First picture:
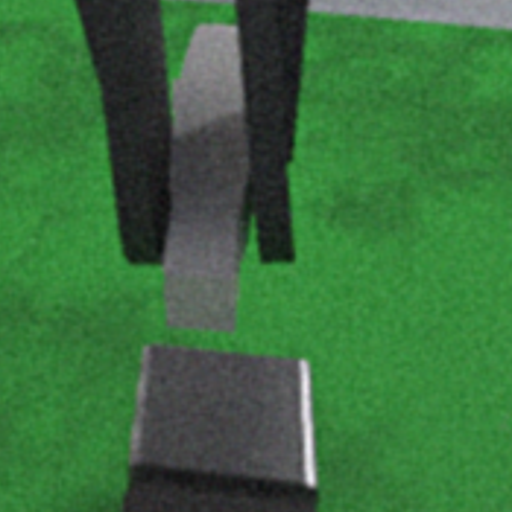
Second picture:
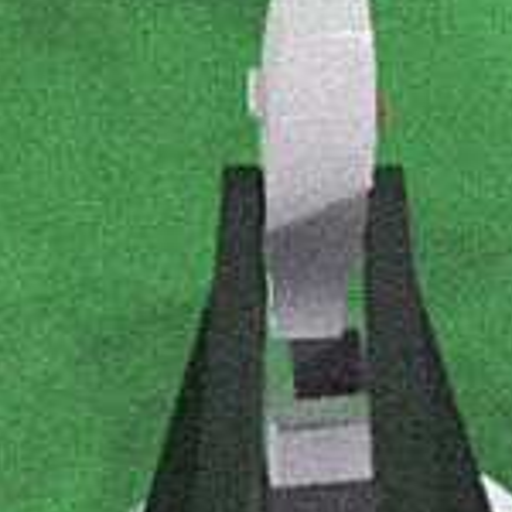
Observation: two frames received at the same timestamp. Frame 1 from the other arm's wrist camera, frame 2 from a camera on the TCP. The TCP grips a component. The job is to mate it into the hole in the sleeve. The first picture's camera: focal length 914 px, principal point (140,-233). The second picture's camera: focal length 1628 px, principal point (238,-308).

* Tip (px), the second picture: (304,309)
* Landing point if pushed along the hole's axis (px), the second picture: (303,369)
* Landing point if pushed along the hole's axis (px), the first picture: (192,402)
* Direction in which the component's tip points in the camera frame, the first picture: [-0.15, 0.28, -0.95]
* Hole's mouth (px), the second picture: (328,363)
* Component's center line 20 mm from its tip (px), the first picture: (216,137)
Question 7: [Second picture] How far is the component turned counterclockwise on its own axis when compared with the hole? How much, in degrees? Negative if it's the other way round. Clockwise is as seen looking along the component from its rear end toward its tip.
-2.6
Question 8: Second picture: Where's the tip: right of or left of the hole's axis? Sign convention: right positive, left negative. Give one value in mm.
-2.2
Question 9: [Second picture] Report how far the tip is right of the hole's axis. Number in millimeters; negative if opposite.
-2.2
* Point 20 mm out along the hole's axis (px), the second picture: (332,214)
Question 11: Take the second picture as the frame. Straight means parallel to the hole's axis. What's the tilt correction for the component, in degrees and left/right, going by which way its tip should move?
1.7° right
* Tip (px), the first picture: (199,303)
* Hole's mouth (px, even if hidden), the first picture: (224,409)
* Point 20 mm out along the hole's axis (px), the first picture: (230,202)
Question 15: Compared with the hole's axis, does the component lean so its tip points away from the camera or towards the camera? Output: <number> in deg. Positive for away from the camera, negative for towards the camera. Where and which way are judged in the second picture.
-0.2
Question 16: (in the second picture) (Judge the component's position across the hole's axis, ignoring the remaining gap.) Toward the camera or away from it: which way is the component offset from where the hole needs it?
Toward
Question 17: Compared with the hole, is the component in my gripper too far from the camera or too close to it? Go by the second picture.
It's too close to the camera.
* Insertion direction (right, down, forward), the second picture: [0.01, 0.83, 0.56]
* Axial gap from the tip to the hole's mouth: 8.4 mm
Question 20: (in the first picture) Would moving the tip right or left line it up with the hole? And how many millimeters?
2.2 mm right
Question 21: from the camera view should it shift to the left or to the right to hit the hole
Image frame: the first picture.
to the right
